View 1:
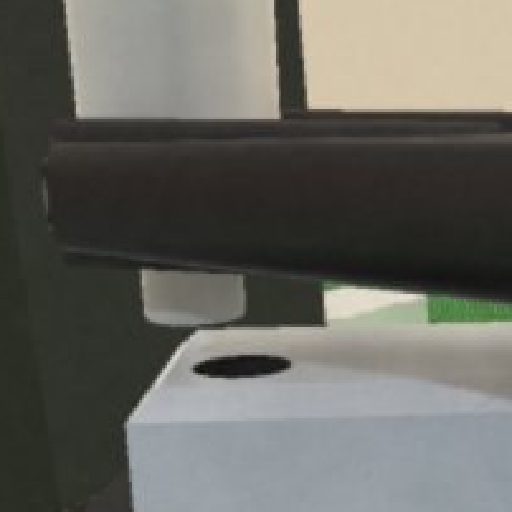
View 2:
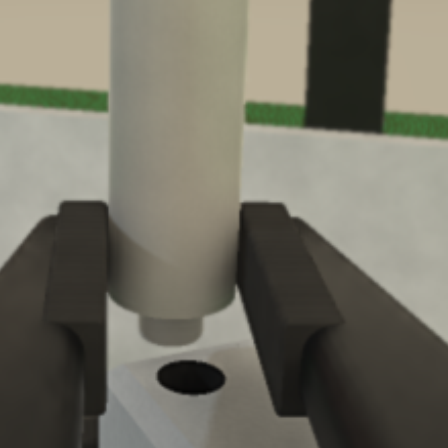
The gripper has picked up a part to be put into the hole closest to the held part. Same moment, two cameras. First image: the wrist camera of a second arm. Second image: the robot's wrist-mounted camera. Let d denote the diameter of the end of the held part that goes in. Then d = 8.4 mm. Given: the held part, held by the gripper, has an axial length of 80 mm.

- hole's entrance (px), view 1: (242, 366)
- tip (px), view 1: (196, 316)
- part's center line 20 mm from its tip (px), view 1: (177, 74)
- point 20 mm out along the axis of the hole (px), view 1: (227, 134)
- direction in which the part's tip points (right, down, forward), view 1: [0.00, 0.96, 0.28]
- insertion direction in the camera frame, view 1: [0.00, 0.96, 0.28]
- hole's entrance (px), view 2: (190, 377)
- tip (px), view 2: (170, 331)
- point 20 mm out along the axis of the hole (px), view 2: (196, 228)
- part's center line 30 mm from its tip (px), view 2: (176, 102)
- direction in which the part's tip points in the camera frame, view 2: [-0.01, 0.96, 0.28]
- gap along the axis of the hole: 5 mm
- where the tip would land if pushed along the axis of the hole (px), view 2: (169, 366)
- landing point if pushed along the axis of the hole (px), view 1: (200, 370)
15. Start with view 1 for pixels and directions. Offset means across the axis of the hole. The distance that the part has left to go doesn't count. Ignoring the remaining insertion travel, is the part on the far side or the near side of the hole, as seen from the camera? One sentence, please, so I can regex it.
It is on the near side.
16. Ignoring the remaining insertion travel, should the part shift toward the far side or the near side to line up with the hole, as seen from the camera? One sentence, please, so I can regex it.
It should shift toward the far side.
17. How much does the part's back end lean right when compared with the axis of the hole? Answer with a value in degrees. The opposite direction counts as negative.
0
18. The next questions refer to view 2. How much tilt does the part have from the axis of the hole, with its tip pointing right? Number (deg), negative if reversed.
0
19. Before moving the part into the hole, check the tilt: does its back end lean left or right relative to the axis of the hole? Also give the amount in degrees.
0 degrees
